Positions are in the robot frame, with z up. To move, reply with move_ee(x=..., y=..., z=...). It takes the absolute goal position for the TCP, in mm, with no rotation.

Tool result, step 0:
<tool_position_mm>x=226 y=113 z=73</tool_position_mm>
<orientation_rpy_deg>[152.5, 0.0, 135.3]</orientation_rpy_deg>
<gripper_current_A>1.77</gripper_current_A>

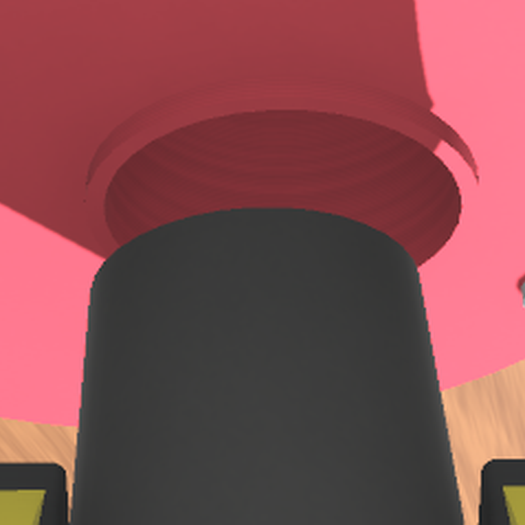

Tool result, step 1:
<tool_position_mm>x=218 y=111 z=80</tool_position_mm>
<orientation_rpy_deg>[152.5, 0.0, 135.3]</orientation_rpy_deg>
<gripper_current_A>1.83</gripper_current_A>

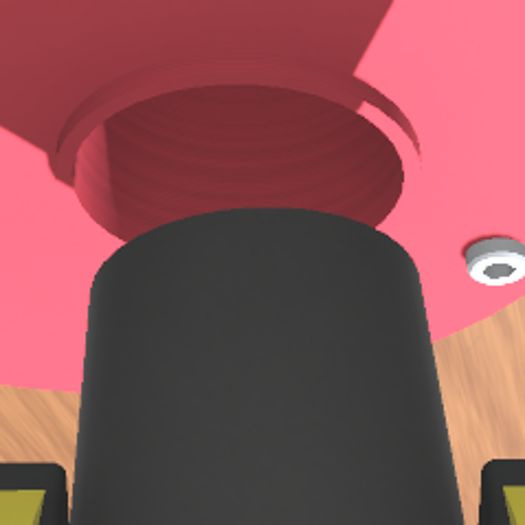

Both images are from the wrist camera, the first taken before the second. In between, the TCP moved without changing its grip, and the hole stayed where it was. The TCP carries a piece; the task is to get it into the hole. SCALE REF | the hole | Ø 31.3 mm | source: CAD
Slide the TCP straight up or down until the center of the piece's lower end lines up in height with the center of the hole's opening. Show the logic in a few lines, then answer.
Now at x=218 y=111 z=80
Move by x=0 y=0 z=-13
x: 218 + 0 = 218
y: 111 + 0 = 111
z: 80 - 13 = 67
=> move_ee(x=218, y=111, z=67)

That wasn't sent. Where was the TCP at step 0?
x=226 y=113 z=73

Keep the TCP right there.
move_ee(x=218, y=111, z=80)
